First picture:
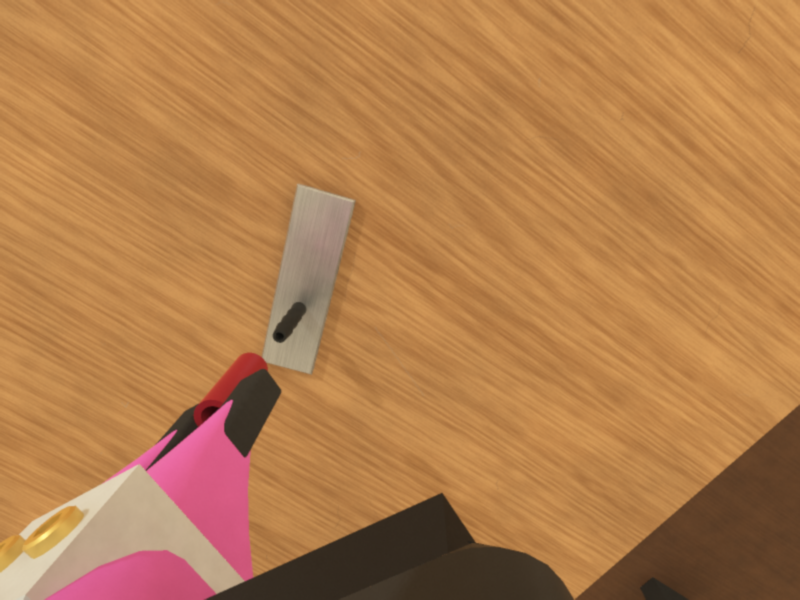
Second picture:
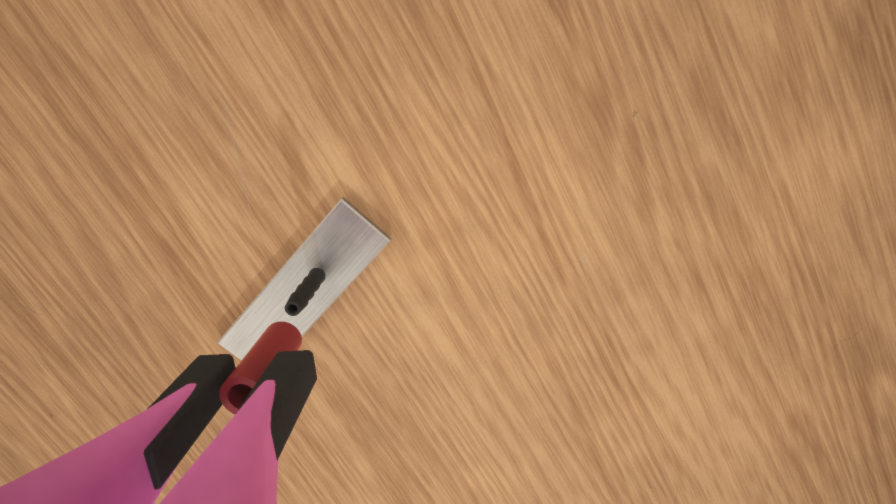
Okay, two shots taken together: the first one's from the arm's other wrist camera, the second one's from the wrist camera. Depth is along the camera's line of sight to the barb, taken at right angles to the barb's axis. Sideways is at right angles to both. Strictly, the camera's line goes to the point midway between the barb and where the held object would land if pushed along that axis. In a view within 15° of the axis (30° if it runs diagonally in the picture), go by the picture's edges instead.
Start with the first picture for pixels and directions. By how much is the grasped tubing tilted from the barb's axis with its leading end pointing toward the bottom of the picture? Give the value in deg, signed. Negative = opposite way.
0

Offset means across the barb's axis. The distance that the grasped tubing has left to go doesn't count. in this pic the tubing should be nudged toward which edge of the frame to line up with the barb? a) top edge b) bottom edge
a

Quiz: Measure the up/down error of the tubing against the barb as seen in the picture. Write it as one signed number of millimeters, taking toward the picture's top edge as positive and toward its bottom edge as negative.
-2 mm
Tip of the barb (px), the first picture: [279, 336]
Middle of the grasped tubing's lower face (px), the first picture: [251, 367]
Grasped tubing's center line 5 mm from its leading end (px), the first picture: [246, 374]
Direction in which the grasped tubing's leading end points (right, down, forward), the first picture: [0.02, -0.31, 0.95]
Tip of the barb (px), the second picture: [292, 308]
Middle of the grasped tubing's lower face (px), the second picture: [283, 337]
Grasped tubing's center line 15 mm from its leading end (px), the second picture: [263, 366]
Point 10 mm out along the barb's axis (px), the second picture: [281, 323]
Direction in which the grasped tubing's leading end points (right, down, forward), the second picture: [0.02, -0.31, 0.95]
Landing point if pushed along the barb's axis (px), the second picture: [304, 307]
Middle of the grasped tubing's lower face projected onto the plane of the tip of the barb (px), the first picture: [270, 341]
